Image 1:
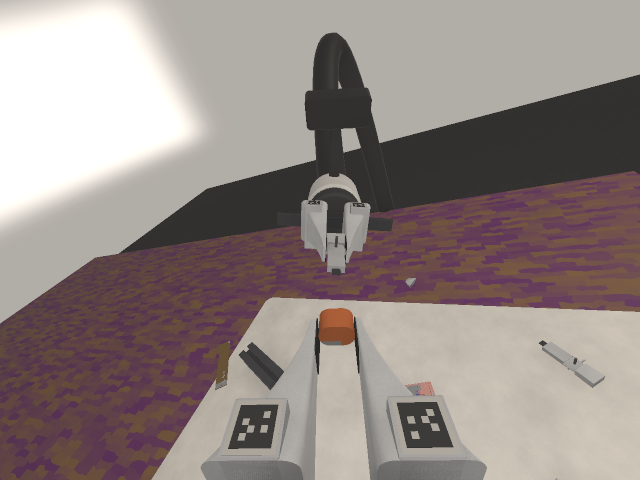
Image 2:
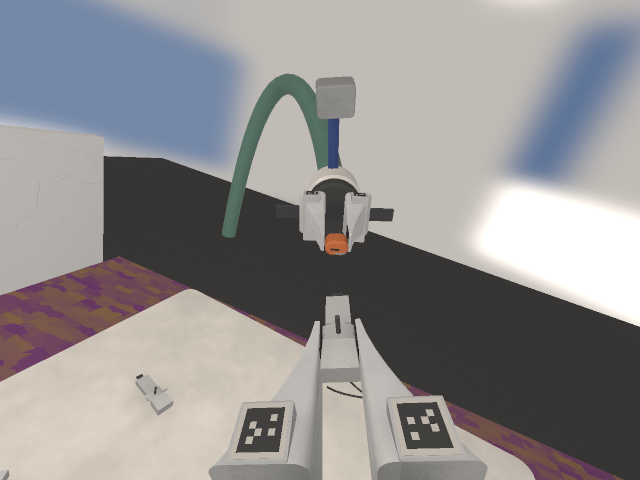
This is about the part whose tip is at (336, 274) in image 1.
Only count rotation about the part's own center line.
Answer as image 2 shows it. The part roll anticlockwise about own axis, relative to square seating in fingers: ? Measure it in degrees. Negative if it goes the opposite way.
0
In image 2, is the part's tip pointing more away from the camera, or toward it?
Away
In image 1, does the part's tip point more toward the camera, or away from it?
Toward
